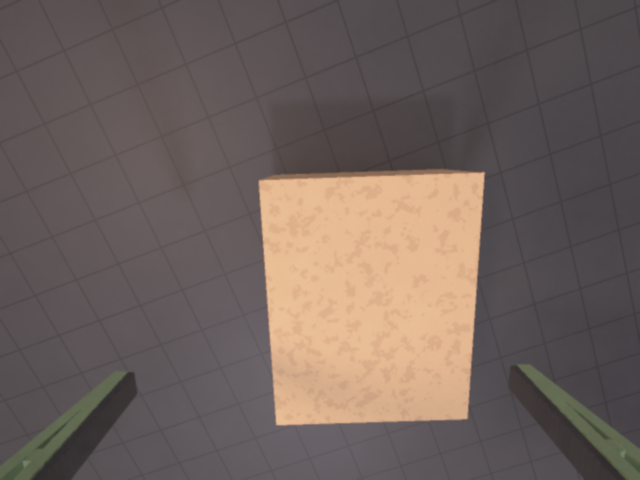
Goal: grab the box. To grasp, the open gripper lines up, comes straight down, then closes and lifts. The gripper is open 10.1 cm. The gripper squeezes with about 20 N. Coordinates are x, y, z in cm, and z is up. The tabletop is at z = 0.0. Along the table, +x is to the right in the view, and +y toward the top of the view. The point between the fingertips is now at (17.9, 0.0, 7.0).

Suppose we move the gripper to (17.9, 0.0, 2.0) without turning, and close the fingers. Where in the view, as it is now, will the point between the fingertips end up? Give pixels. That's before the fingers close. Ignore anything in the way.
(320, 305)

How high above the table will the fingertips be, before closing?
2.0 cm

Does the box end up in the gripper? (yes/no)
no

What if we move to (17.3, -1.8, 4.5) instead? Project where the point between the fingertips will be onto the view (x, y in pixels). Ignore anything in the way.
(304, 381)

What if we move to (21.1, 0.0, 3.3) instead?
(406, 318)
